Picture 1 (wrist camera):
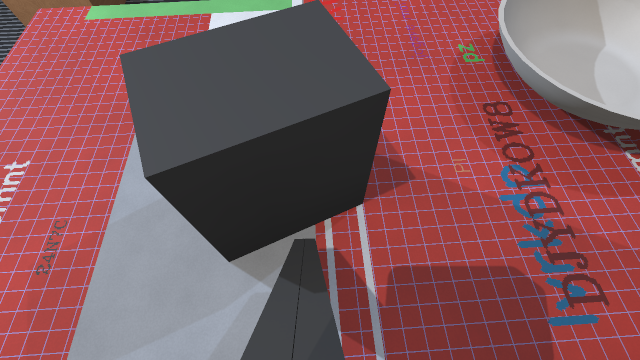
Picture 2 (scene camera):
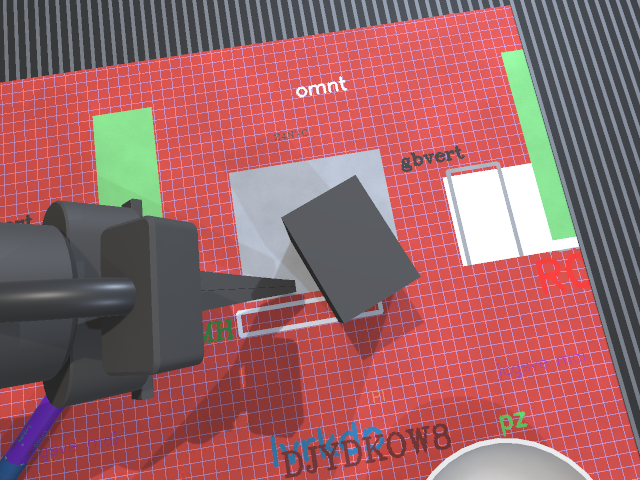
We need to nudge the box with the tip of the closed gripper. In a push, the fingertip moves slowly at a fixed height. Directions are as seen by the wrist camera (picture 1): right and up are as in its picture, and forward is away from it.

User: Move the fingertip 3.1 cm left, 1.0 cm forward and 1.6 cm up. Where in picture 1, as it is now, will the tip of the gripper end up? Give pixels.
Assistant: (237, 212)

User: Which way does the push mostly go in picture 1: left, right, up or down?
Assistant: left

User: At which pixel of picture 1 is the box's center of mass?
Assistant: (268, 146)

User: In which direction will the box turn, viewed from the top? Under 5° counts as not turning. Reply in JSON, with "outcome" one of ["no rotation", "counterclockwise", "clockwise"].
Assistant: {"outcome": "clockwise"}
